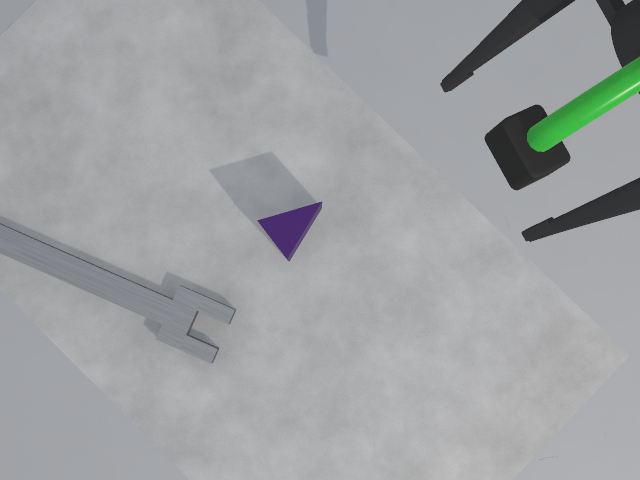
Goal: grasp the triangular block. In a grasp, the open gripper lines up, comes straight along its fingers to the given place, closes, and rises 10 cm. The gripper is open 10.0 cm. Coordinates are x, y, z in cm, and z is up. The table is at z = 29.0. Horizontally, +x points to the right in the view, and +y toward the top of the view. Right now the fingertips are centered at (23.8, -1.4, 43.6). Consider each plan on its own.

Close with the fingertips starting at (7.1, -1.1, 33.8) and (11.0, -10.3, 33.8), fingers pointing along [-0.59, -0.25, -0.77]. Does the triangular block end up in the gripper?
No

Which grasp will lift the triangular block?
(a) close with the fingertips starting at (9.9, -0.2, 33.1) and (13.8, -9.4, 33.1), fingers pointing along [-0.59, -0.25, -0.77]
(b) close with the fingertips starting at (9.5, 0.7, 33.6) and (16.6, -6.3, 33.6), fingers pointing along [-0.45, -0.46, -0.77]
(a)

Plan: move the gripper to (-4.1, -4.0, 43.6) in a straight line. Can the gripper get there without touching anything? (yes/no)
yes

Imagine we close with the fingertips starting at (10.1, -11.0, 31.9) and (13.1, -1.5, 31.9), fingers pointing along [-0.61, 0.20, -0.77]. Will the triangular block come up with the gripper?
Yes

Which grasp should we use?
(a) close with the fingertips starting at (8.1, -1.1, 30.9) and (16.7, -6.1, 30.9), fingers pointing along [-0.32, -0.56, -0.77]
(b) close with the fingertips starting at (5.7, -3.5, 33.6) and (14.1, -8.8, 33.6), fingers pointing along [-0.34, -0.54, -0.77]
(a)
